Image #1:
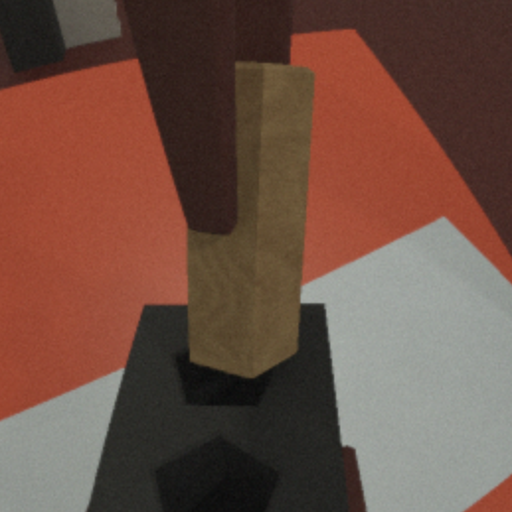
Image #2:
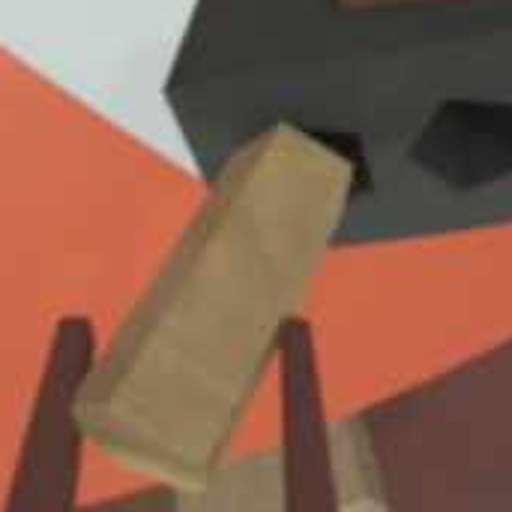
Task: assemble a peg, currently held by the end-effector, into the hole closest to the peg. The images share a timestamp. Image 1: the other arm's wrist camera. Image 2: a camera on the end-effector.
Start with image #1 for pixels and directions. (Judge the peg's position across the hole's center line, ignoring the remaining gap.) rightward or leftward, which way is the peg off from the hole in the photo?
rightward
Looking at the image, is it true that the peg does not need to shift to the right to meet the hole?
Yes
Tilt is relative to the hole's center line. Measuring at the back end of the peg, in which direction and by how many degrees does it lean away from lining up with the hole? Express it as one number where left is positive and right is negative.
-5°
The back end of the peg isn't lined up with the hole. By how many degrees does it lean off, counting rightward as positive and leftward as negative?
+5°
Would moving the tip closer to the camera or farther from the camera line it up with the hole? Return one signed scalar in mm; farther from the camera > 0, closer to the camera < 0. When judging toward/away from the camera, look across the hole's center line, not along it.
-1.5
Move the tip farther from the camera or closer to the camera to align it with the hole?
Closer
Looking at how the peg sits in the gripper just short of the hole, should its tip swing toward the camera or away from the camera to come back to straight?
Its tip should swing 14° away from the camera.
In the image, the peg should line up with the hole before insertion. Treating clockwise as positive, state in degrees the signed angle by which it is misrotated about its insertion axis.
+22°
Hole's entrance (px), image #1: [224, 367]
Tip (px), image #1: [241, 352]
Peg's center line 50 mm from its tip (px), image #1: [247, 133]
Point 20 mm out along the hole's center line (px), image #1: [217, 303]
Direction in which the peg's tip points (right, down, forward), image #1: [-0.05, 0.95, 0.30]
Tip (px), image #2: [297, 170]
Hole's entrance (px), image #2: [313, 171]
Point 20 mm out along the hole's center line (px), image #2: [304, 248]
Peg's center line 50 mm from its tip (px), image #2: [180, 379]
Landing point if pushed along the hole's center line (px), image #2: [298, 159]
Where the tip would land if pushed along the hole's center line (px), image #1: [241, 361]
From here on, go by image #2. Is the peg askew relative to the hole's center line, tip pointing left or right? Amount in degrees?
Right, 15 degrees
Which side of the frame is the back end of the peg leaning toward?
Left
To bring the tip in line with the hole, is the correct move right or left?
Right
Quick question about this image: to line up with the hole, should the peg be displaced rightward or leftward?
It should be displaced rightward.
